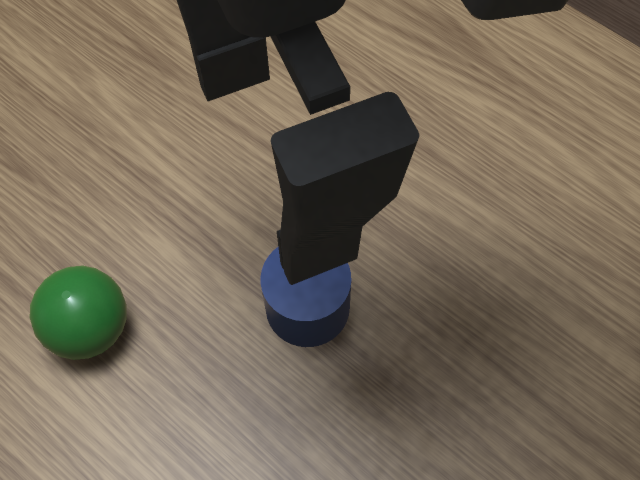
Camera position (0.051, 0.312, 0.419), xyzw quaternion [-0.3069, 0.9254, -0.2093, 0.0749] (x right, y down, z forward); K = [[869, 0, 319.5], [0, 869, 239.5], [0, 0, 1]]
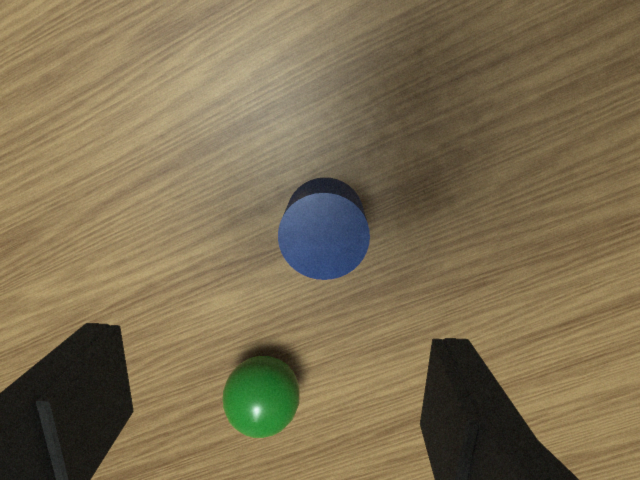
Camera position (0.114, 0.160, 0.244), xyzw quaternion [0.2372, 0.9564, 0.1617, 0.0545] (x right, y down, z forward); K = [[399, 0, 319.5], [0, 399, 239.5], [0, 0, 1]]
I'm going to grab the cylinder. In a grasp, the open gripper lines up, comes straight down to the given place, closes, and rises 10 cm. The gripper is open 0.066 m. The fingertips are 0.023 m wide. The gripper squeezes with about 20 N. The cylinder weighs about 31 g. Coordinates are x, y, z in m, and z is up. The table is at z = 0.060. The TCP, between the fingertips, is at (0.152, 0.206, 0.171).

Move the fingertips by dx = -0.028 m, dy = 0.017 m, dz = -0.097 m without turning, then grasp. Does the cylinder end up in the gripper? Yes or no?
No

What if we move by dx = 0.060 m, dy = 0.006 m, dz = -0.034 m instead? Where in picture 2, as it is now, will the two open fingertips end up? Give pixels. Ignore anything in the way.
(46, 386) and (242, 395)

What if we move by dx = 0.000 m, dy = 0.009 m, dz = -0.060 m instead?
(221, 283) and (398, 291)

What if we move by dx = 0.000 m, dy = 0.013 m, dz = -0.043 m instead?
(212, 315) and (411, 323)

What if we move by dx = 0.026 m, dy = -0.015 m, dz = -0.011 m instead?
(29, 337) and (292, 348)

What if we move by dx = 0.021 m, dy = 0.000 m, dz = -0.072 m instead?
(172, 274) and (336, 280)

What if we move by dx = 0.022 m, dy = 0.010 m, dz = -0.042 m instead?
(155, 334) and (349, 342)
